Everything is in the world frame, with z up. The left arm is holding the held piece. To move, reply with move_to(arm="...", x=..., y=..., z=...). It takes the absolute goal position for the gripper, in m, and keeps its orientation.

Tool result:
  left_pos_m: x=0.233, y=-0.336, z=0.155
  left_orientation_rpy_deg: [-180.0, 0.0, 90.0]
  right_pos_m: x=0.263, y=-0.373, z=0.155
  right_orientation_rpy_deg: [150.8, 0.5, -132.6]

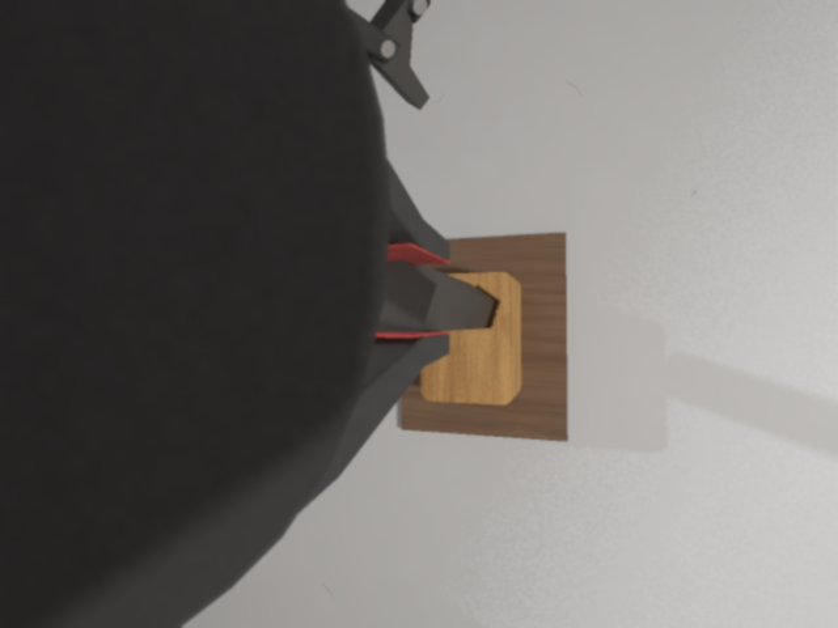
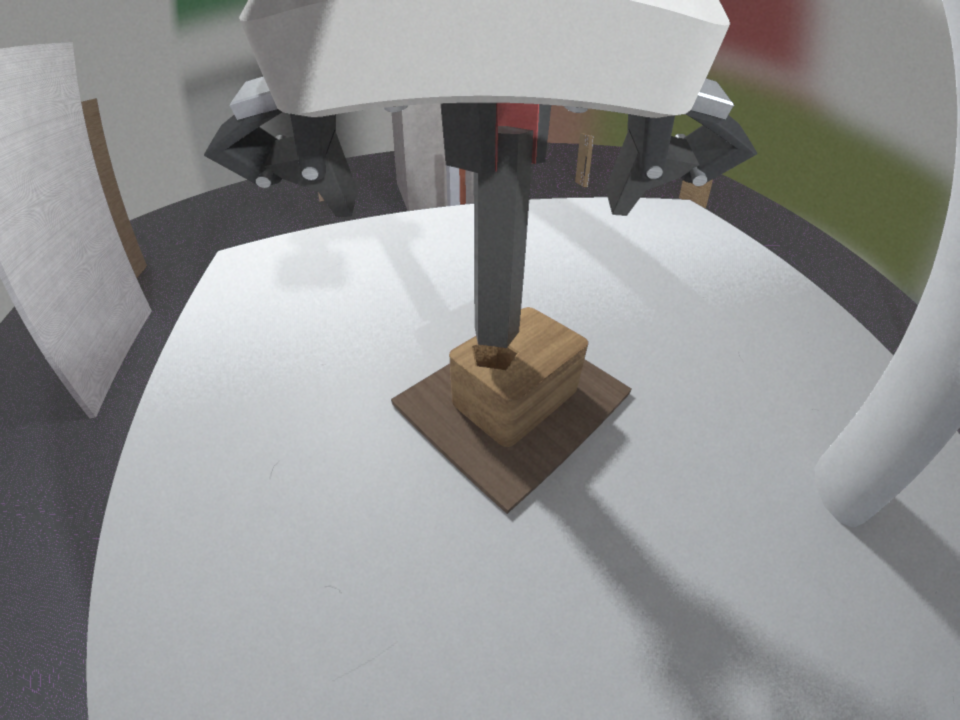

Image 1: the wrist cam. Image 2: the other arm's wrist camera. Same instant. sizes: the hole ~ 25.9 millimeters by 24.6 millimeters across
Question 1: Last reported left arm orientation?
[-180.0, 0.0, 90.0]
